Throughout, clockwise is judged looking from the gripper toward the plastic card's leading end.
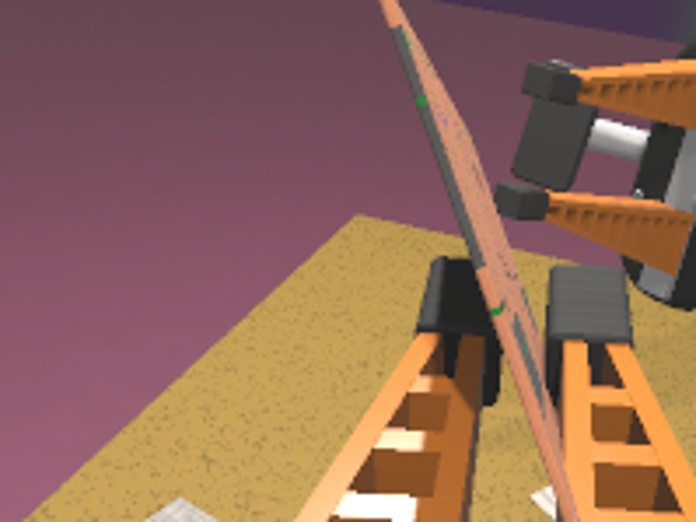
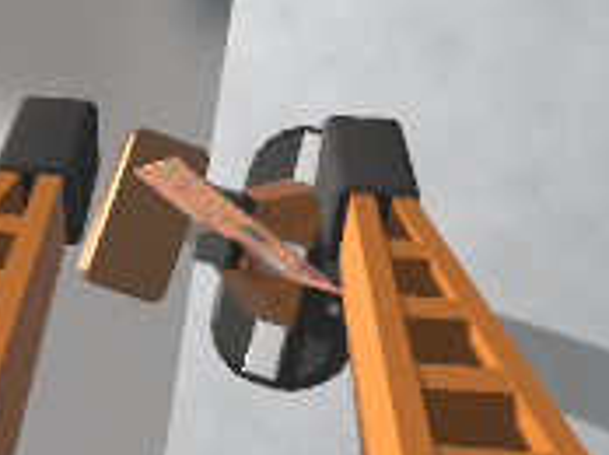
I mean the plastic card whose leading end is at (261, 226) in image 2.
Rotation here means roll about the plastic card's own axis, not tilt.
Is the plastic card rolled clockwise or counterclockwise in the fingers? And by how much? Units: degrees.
23° counterclockwise
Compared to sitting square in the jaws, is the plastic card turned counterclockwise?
Yes
